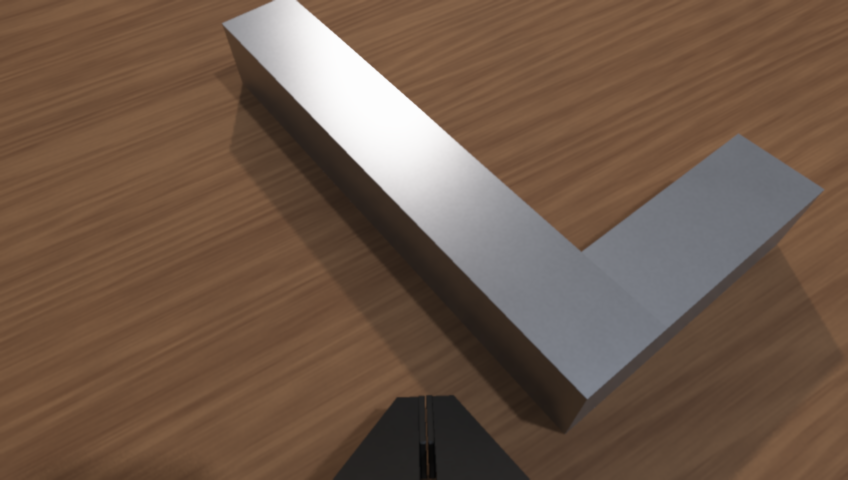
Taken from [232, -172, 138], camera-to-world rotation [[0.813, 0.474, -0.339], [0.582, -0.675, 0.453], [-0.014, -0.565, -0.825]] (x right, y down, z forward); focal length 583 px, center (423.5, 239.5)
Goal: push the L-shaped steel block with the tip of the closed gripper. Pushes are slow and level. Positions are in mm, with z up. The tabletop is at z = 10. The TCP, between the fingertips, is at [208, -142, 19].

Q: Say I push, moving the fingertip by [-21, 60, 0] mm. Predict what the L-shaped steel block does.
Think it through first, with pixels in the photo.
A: The push goes from [425, 411] to [491, 182].
In the photo, it goes mostly up.
The center of mass is at [476, 193]. Projected to the push's height, it's at [475, 199].
The push's line passes right of the center of mass.
Pushing up, right of the center of mass, turns it counterclockwise.
Answer: It slides, and turns counterclockwise by about 15° (seen from above).
